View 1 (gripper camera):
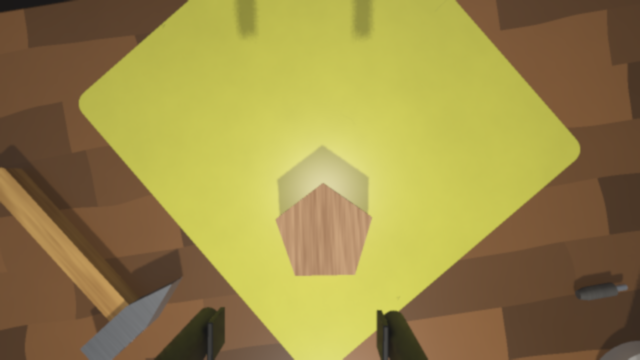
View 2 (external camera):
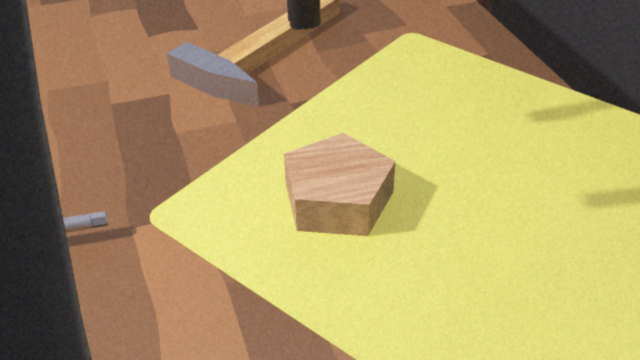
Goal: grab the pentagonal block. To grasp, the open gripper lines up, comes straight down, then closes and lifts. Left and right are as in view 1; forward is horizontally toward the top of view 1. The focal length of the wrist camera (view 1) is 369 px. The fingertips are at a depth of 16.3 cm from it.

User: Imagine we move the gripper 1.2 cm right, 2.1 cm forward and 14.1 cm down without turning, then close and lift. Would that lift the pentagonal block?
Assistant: No
